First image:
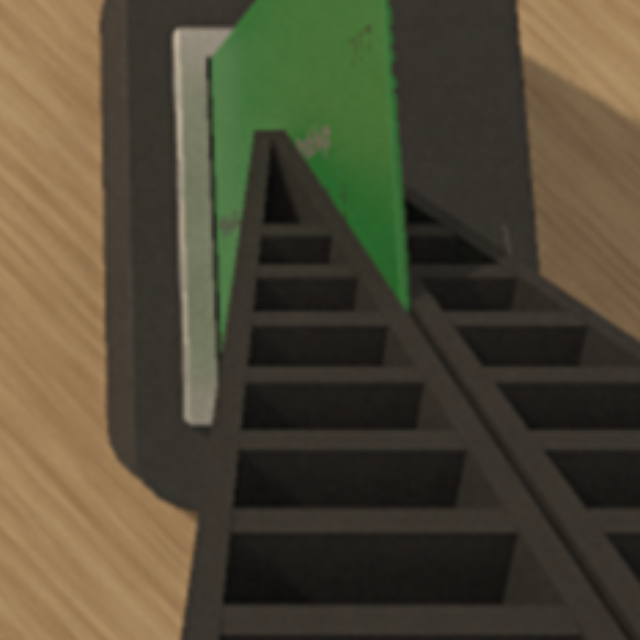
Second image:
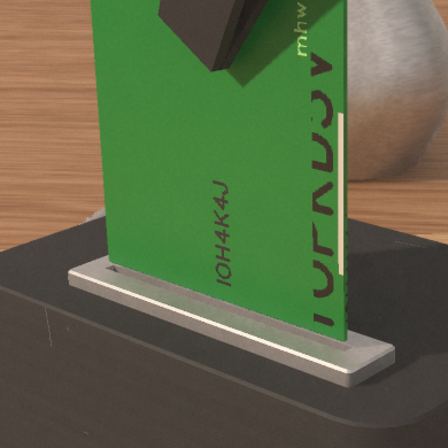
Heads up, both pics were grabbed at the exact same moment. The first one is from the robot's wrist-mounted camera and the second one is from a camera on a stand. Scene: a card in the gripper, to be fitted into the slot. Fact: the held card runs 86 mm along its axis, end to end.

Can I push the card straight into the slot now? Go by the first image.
Yes. It's lined up and straight, so slide it straight in.
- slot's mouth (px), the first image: [217, 220]
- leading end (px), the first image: [219, 219]
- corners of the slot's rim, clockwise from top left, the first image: [205, 58], [218, 58], [230, 390], [217, 390]
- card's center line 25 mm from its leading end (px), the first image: [252, 201]
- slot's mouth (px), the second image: [219, 304]
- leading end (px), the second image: [219, 298]
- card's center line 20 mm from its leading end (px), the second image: [214, 184]
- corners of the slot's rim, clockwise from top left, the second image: [106, 268], [114, 265], [351, 346], [342, 351]
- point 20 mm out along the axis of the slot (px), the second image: [214, 190]
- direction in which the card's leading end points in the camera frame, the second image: [0.01, 0.94, 0.35]
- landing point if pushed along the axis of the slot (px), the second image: [219, 304]
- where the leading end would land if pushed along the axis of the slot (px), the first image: [217, 219]
